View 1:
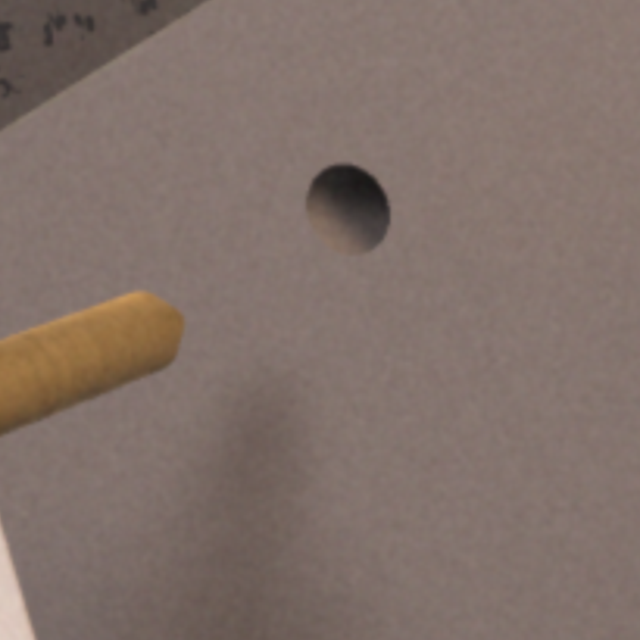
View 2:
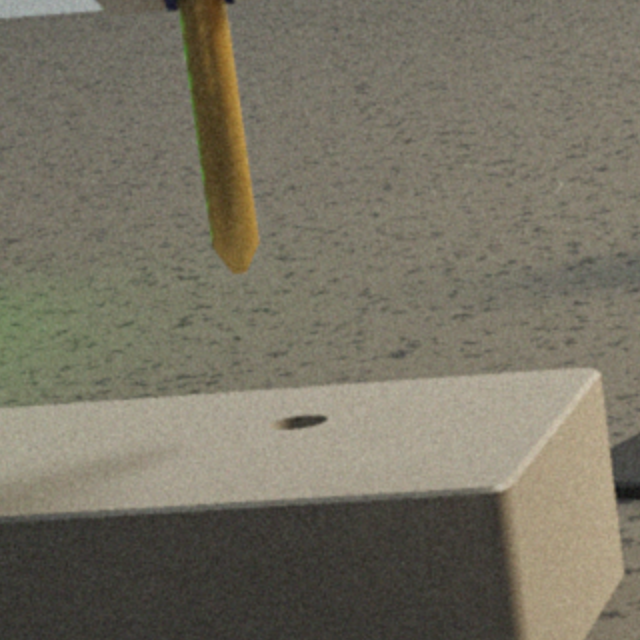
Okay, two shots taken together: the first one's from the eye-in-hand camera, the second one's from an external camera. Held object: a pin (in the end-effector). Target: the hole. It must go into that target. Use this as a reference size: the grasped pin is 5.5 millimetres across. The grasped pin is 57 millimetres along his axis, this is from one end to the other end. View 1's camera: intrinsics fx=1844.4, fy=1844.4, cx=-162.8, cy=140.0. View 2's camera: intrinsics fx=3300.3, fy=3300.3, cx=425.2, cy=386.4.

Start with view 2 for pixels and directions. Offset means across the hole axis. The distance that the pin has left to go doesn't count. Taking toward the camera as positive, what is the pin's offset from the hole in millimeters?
2 mm
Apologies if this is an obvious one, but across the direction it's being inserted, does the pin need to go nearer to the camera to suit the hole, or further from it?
further
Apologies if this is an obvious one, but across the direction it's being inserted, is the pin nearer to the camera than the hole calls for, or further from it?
nearer
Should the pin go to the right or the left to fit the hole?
It should go to the right.
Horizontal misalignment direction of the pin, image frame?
left
